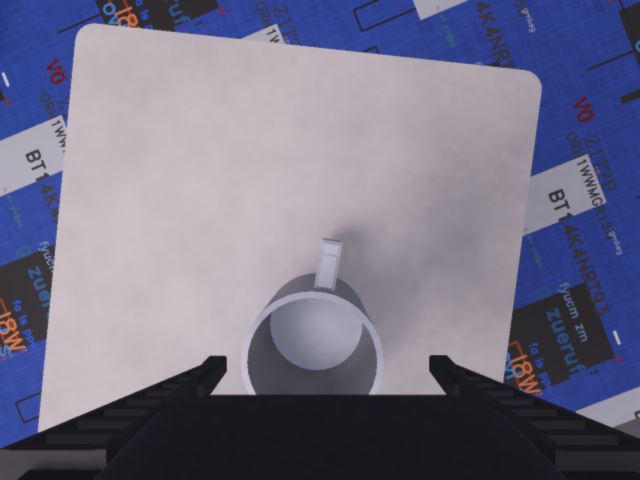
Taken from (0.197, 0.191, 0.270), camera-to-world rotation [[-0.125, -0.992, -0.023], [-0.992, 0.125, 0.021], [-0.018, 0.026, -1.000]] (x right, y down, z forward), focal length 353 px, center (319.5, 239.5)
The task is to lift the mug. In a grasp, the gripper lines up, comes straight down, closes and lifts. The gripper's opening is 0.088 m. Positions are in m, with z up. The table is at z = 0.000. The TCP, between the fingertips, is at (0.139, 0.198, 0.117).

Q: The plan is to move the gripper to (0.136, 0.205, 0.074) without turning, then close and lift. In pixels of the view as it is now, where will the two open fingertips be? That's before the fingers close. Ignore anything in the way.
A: (237, 342) and (395, 342)

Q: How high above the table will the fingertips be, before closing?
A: 0.074 m

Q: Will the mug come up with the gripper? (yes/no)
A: yes

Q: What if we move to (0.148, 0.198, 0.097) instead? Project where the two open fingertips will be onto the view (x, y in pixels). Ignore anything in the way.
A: (235, 333) and (414, 332)

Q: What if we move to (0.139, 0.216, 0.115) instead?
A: (187, 367) and (385, 366)

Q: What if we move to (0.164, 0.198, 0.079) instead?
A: (240, 293) and (402, 292)

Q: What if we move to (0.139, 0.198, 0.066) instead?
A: (251, 331) and (403, 330)

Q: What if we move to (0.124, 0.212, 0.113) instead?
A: (203, 397) and (397, 397)

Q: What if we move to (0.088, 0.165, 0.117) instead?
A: (315, 470) and (517, 471)

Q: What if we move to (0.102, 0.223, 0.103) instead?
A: (194, 435) and (377, 435)
